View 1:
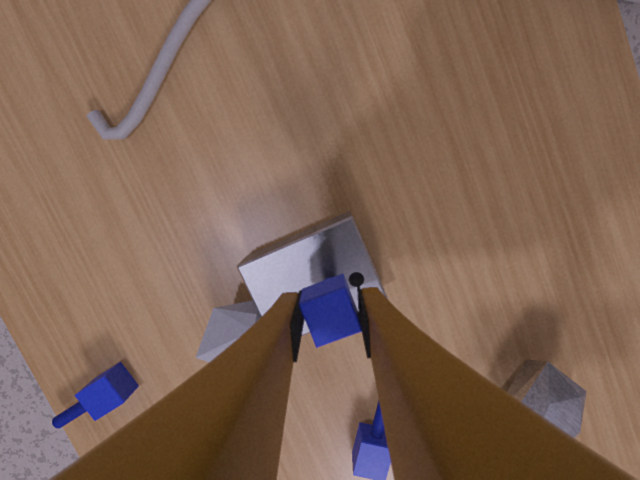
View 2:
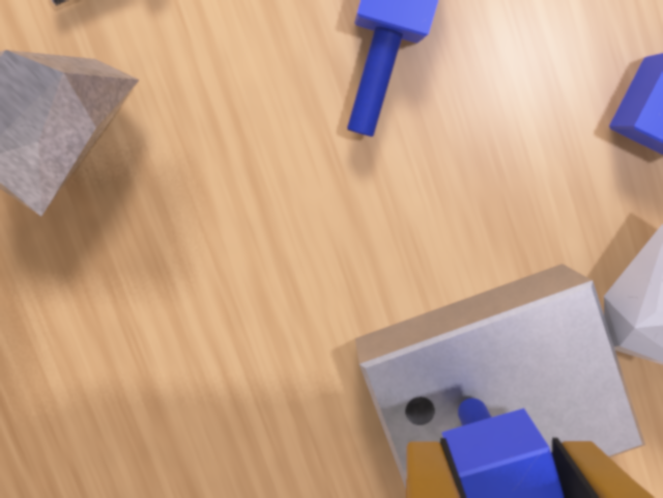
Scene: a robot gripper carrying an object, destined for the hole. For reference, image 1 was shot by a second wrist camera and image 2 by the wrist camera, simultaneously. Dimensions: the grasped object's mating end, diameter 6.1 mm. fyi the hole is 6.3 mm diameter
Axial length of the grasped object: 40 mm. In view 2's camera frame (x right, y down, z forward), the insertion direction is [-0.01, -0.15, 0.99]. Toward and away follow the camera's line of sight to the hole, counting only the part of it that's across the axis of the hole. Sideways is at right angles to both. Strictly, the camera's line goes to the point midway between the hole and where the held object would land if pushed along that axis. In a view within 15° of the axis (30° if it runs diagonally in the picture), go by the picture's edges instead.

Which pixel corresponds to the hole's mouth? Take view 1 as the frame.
(356, 279)
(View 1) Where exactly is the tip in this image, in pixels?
(330, 284)
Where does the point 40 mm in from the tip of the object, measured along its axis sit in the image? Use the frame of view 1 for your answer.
(330, 317)
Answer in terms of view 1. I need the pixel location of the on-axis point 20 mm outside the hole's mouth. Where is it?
(359, 294)
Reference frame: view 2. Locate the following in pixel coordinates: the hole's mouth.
(420, 411)
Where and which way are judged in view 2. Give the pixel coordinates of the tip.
(472, 411)
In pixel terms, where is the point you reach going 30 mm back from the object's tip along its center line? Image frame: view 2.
(502, 476)
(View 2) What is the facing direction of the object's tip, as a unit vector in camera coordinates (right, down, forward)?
[0.00, -0.17, 0.99]
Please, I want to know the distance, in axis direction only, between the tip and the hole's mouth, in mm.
2.3 mm
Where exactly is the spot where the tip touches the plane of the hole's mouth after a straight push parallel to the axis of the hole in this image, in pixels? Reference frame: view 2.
(470, 407)
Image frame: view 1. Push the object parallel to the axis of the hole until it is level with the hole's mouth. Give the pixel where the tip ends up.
(330, 282)
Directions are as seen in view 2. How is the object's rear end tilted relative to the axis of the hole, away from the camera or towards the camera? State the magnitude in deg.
away, 1°
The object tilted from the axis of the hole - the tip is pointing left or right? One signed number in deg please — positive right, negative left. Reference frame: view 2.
1
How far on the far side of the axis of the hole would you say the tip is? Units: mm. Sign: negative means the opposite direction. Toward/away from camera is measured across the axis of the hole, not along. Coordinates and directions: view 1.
0.5
